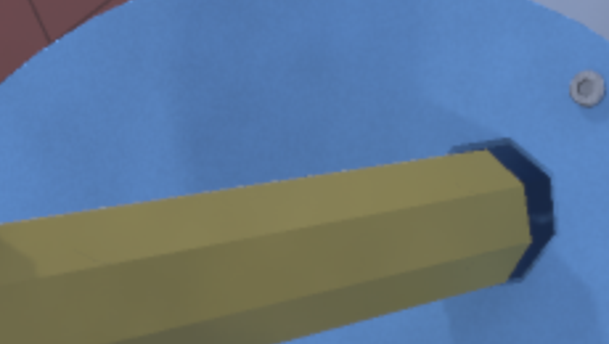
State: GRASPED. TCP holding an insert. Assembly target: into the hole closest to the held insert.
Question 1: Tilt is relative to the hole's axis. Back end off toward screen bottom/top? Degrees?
Toward screen bottom, 18.7°
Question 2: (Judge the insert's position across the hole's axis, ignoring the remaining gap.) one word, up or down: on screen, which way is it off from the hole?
down
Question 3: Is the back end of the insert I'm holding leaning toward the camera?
No.
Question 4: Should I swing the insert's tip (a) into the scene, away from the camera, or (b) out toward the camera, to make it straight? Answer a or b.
a
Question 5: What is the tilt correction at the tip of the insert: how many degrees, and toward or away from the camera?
14.1° away from the camera
